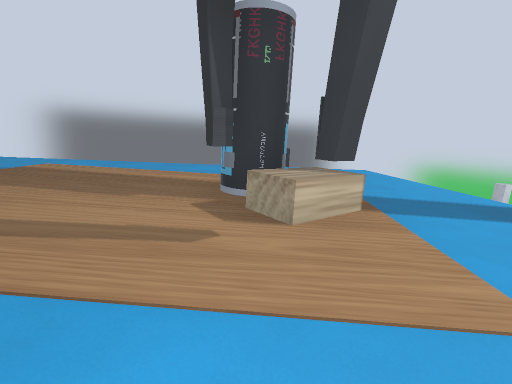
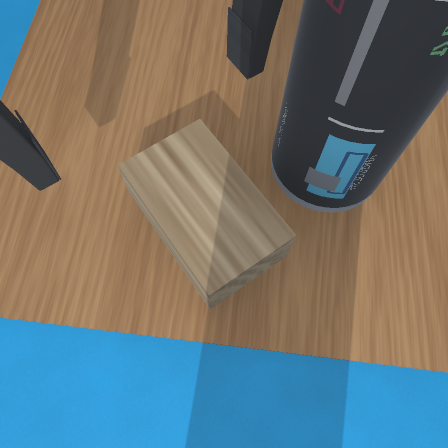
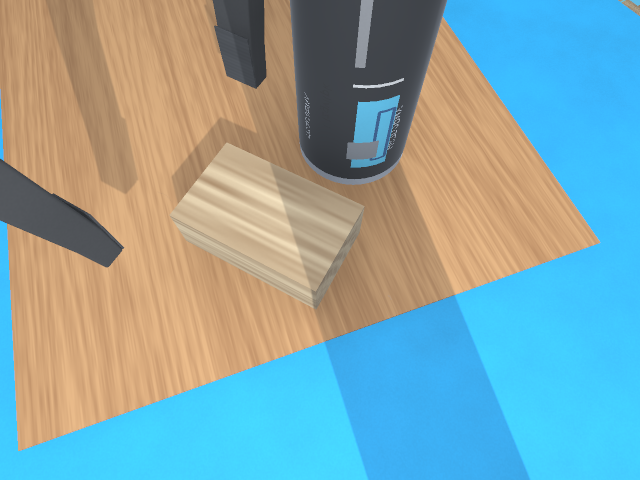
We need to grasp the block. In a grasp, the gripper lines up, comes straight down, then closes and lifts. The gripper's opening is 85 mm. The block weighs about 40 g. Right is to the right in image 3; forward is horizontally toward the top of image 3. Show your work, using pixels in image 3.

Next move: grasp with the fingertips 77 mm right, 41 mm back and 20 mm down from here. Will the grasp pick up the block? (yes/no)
Open fingertips: [322, 363] and [419, 188]
Their height above the table: 17 mm
Way in: clear.
Between the pads: nothing. They close 7 mm to the side of it.
Answer: no
